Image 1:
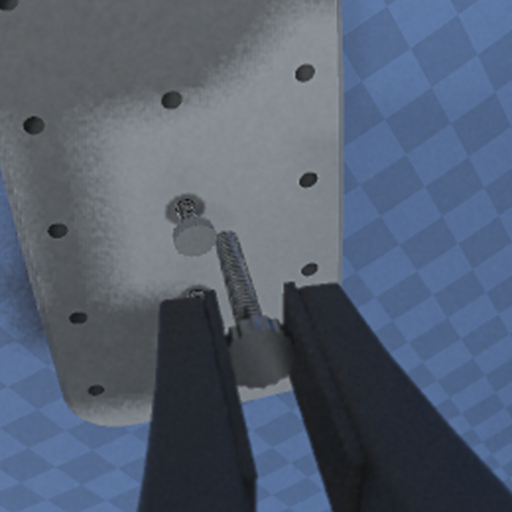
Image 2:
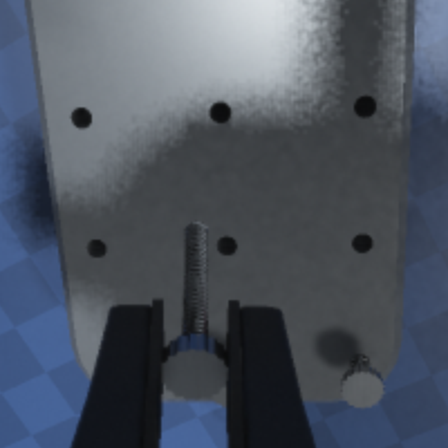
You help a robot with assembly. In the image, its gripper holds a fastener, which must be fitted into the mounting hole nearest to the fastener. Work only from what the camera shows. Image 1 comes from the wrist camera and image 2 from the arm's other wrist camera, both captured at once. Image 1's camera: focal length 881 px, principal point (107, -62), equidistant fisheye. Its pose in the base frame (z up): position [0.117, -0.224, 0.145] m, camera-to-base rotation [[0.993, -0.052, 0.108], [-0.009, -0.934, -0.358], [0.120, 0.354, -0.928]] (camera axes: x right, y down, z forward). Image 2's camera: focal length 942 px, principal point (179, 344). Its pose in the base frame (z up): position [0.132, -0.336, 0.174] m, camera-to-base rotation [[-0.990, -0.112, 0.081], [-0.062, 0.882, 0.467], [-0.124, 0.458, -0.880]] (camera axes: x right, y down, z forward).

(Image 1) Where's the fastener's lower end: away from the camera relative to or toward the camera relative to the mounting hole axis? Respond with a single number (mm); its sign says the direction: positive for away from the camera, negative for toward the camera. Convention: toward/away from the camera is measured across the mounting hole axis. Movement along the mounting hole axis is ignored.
-4.7
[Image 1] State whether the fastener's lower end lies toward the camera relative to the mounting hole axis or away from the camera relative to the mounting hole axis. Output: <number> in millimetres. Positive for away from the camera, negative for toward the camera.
-4.7
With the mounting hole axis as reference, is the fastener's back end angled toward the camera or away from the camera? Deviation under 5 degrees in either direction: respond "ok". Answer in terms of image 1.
Toward
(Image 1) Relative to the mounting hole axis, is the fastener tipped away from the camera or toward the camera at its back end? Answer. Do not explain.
Toward
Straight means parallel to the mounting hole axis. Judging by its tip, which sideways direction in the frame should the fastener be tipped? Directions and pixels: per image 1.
Left
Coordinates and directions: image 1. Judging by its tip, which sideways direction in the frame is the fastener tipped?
Right
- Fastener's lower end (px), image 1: (226, 240)
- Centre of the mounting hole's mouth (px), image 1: (171, 100)
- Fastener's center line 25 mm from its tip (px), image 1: (258, 354)
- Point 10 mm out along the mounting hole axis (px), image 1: (183, 133)
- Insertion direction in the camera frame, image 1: [-0.12, -0.35, 0.93]
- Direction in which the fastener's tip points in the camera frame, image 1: [0.00, -0.13, 0.99]
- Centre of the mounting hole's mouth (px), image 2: (220, 112)
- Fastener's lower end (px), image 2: (196, 230)
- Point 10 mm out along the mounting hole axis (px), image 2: (214, 128)
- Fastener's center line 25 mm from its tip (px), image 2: (194, 368)
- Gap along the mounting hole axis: 40.7 mm
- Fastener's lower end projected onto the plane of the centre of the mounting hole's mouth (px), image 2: (223, 141)
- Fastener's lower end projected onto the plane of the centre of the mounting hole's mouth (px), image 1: (166, 76)
